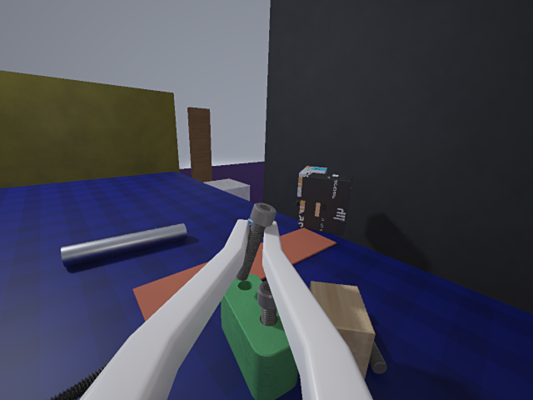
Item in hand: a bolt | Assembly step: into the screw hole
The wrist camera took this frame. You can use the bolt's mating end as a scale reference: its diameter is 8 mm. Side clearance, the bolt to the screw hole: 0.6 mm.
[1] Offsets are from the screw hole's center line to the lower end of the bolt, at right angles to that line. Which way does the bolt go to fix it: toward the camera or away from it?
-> Away from the camera, 4.2 mm.
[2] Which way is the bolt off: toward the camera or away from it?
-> Toward the camera, 4.2 mm.
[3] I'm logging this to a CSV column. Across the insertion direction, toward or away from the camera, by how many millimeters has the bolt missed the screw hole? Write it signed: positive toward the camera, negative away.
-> 4.2
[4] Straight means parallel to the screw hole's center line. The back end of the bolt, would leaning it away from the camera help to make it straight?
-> Yes
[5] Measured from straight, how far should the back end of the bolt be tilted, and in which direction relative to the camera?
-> 5.3°, away from the camera
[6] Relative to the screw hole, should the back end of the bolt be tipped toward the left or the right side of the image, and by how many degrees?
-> Toward the left side, 15.7 degrees
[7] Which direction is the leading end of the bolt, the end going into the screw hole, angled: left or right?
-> left
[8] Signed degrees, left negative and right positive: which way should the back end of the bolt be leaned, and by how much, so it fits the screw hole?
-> -15.7°
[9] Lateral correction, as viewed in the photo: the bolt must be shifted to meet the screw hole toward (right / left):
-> Right
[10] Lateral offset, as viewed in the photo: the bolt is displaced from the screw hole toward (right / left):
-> Left
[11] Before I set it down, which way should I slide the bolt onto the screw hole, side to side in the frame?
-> Right
